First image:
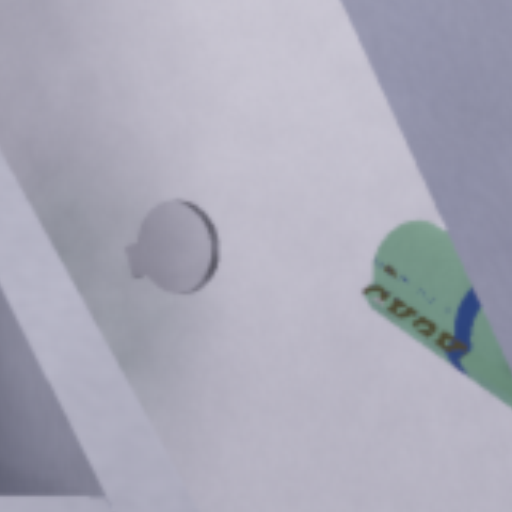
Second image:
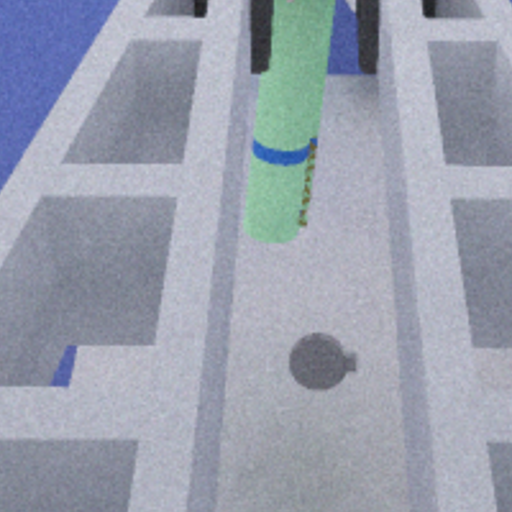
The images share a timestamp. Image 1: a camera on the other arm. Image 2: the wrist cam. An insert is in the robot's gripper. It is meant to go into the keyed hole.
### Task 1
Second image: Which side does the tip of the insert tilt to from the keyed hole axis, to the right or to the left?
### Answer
Left
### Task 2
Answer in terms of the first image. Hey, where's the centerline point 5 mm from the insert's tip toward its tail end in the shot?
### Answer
(447, 286)
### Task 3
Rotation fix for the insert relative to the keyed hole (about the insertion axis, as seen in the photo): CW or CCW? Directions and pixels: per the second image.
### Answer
CW
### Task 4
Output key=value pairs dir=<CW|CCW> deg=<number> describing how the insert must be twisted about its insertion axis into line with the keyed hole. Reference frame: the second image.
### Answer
dir=CW deg=25
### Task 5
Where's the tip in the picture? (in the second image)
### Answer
(270, 228)
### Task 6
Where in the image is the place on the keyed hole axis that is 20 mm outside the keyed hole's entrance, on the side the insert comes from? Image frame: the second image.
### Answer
(322, 274)
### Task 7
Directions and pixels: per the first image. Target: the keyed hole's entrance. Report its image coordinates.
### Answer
(179, 247)
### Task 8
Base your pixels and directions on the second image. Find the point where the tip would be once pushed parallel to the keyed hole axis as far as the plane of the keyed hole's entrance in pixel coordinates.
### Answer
(269, 337)
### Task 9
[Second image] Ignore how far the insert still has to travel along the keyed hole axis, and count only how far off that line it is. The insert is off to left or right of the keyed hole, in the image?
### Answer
Left
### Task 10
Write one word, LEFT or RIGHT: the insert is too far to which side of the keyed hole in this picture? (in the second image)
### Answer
LEFT
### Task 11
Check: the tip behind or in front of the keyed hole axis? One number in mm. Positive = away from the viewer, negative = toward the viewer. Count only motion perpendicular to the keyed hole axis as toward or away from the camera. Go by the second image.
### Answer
3.5
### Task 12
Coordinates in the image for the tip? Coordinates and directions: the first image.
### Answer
(411, 262)
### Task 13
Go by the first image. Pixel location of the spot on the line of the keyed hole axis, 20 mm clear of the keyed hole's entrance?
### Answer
(297, 244)
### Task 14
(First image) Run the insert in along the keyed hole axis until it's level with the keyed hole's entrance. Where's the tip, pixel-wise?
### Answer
(253, 264)
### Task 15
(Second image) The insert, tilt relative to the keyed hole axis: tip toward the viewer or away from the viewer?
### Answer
Toward
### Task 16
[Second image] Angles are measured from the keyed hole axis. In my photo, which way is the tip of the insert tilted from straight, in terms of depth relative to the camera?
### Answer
Toward the camera
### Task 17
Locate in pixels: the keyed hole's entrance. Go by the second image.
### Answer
(318, 361)
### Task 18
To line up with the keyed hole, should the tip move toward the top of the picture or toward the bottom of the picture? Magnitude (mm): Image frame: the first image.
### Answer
1.7 mm up
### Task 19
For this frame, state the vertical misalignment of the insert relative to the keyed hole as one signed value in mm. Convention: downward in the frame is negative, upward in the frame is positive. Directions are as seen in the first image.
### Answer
-1.7 mm
